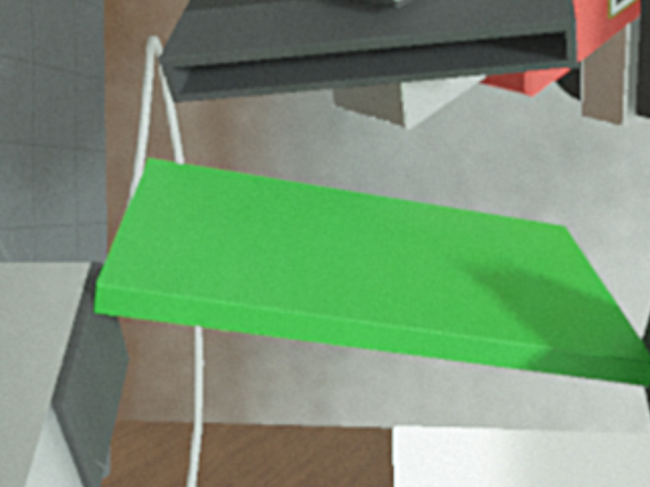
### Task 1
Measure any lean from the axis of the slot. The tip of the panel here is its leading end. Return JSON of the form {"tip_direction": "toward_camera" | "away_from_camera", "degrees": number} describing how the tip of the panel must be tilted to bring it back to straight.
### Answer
{"tip_direction": "toward_camera", "degrees": 18}

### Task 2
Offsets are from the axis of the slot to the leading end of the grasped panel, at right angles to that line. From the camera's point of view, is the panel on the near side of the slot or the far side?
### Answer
The far side.

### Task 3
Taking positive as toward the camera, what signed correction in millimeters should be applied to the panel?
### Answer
+9.3 mm

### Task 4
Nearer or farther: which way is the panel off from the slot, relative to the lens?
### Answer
Farther

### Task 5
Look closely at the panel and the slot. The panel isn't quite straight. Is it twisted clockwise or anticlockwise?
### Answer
clockwise

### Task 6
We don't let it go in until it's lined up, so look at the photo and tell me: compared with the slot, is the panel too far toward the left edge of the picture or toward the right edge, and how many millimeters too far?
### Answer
Toward the right edge, 3.2 mm

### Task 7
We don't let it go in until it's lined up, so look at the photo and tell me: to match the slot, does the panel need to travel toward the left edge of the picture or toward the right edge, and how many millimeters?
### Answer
Toward the left edge, 3.2 mm

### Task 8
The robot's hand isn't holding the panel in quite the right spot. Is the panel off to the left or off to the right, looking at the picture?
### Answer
It's off to the right.

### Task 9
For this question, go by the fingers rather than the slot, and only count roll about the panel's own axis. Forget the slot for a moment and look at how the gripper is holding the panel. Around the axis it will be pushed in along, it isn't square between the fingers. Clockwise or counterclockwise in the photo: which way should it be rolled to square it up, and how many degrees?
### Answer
counterclockwise, 12 degrees

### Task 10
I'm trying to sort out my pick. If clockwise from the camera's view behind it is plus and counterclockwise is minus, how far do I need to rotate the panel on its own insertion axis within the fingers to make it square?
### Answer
-12°

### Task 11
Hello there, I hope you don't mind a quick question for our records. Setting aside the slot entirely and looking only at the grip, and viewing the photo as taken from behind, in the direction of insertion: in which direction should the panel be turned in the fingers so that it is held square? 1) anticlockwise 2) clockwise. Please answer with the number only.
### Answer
1

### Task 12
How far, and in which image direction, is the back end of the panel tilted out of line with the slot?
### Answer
7° to the right
